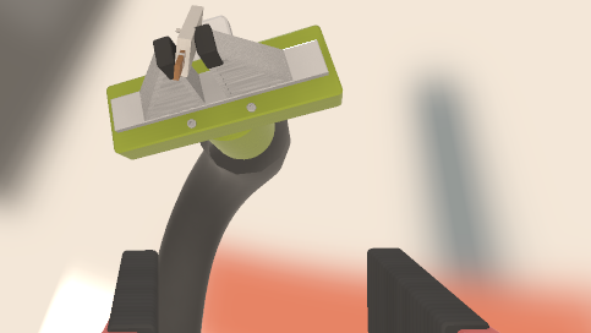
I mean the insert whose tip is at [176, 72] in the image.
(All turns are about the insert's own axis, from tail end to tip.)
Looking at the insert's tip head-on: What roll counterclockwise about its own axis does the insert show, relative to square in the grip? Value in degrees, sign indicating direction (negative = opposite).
-25
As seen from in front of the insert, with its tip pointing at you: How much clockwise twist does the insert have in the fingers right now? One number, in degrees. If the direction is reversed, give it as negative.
25
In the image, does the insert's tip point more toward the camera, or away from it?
toward
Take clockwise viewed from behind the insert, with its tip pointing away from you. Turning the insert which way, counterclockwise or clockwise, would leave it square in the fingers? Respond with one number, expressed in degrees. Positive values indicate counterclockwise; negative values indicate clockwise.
-25
